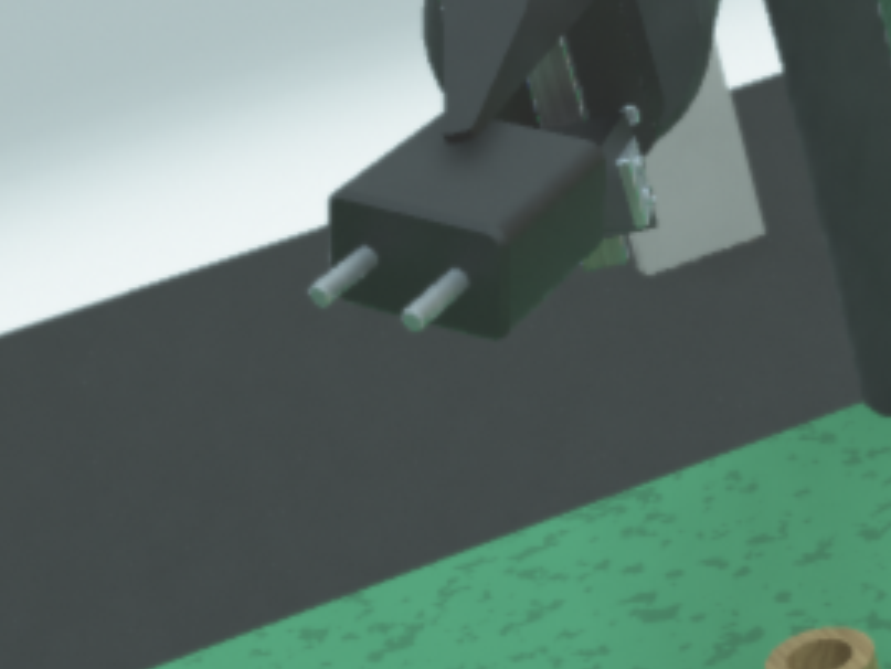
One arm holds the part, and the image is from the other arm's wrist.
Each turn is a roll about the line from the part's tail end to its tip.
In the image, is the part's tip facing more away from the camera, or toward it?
toward
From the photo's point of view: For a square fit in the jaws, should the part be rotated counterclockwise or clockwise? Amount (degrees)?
counterclockwise, 19°
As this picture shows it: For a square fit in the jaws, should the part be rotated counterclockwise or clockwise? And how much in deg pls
counterclockwise, 19°
